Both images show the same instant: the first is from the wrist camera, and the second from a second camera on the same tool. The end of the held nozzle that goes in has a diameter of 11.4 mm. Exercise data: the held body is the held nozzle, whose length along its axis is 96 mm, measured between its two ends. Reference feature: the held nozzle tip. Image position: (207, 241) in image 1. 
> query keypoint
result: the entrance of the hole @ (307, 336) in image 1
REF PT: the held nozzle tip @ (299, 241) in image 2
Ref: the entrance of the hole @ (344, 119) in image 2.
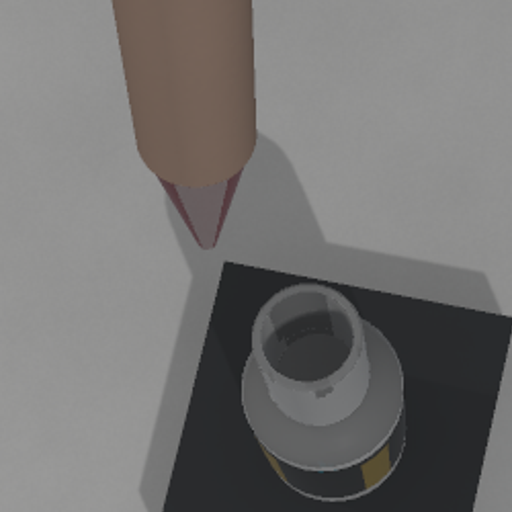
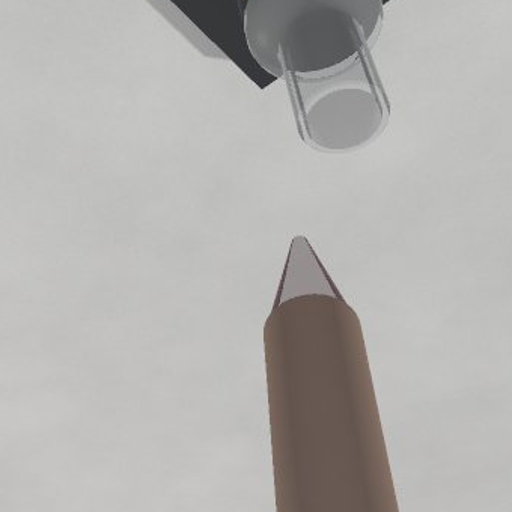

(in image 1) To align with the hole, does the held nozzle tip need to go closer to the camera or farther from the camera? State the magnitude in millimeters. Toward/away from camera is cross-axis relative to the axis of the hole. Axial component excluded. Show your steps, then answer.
Image 1: tip at (207, 241), hole at (307, 336)
Image 2: tip at (299, 241), hole at (344, 119)
Let g be the gap along the axis, d the offset away from image 1's camera, and s the offset to the right in image 1
s ≈ -7.7 mm
In image 1 it looks 14.0 mm out along the axis: 0.29 g + 0.95 d + 0.07 s = 14.0
In image 2 it looks 15.1 mm out along the axis: 0.65 g - 0.46 d - 0.61 s = 15.1
Solving: g = 22.1 mm, d = 8.6 mm
Answer: Closer, 8.6 mm
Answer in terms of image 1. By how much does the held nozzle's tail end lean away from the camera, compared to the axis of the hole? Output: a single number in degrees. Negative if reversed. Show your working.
Tip at (207, 241)
30 mm back along its center line: (190, 77)
If it were straight, that would be at (159, 131)
The difference has a component of 43.0 px farther from the camera
At about 9.58 px/mm, that's 43.0 / 9.58 = 4.5 mm
Its tail end leans asin(4.5 / 30) = 9° that way, so its tip points closer to the camera
Answer: 9
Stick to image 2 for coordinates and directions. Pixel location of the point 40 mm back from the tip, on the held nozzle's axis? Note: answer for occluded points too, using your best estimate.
(327, 442)
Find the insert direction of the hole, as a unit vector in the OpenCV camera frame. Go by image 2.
[-0.05, -0.69, 0.72]
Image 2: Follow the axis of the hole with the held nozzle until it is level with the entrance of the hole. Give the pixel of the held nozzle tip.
(277, 146)
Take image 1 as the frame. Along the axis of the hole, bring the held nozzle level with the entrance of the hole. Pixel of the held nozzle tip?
(232, 299)
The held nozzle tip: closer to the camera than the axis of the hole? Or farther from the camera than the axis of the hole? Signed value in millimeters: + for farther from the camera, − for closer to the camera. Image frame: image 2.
1.6
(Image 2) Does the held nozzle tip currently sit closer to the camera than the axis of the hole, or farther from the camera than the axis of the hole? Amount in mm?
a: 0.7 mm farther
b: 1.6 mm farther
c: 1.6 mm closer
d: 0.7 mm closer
b
